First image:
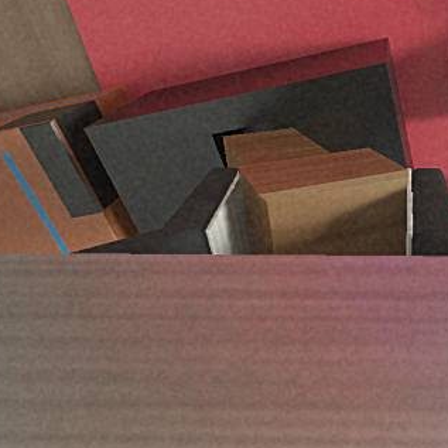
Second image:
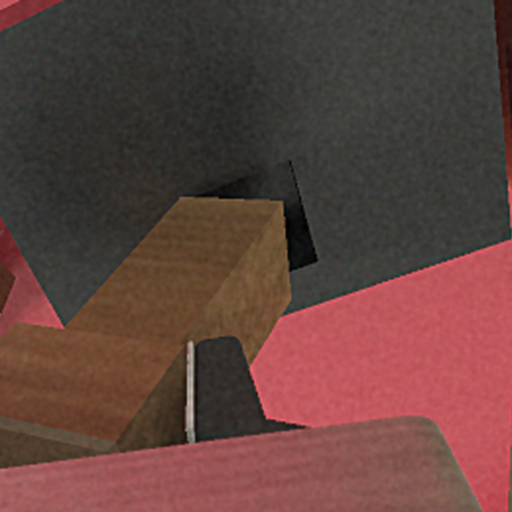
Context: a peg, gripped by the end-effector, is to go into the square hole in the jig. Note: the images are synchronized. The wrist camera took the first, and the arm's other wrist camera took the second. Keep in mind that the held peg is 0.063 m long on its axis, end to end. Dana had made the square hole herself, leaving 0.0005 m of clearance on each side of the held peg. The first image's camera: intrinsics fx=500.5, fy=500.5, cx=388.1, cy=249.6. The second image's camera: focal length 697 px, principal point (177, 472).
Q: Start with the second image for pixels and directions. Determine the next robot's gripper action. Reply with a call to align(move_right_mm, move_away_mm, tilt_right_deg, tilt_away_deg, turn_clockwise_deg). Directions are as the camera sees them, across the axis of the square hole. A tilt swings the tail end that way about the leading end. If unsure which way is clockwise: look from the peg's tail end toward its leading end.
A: align(3.1, -0.3, 27, -4, -12)
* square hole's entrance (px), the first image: (257, 160)
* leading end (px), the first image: (263, 166)
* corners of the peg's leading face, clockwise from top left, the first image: (222, 136), (293, 127), (300, 192), (234, 204)
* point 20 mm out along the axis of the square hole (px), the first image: (238, 188)
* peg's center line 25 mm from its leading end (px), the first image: (287, 192)
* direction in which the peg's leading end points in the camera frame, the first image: [-0.44, -0.39, 0.81]
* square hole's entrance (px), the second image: (252, 232)
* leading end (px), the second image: (237, 249)
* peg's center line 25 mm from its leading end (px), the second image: (177, 330)
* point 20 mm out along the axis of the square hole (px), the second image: (260, 282)
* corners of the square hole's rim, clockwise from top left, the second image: (181, 201), (290, 159), (318, 261), (218, 296)
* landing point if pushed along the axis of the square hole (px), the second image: (235, 237)
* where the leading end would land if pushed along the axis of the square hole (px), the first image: (267, 159)
